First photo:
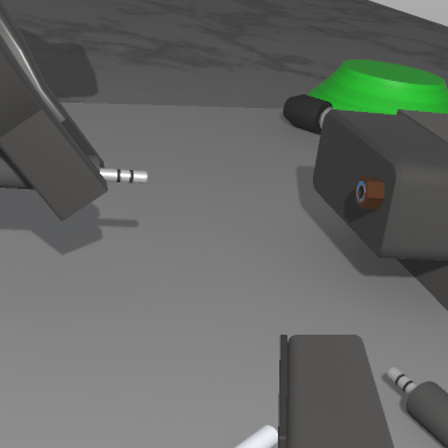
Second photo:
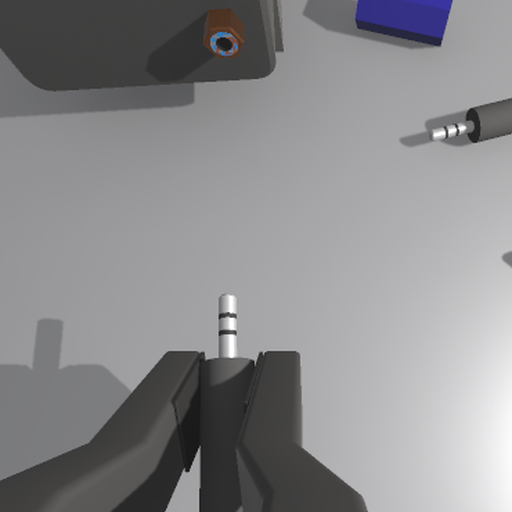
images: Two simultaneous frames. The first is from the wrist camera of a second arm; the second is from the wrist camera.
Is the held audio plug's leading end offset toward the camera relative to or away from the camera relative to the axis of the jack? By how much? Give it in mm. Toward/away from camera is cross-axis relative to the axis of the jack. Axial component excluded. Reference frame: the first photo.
Toward, 0.5 mm
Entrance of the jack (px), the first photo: [360, 191]
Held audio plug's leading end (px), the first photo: [147, 177]
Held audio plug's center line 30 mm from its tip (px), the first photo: [37, 170]
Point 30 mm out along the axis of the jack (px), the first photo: [267, 186]
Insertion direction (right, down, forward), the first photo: [0.94, 0.03, 0.33]
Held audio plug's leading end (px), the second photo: [227, 295]
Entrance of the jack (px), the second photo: [224, 44]
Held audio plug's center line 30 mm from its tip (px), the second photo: [228, 447]
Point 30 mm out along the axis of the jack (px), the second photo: [224, 148]
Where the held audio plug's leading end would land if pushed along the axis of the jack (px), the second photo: [225, 42]
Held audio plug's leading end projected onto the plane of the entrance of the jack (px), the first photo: [361, 190]
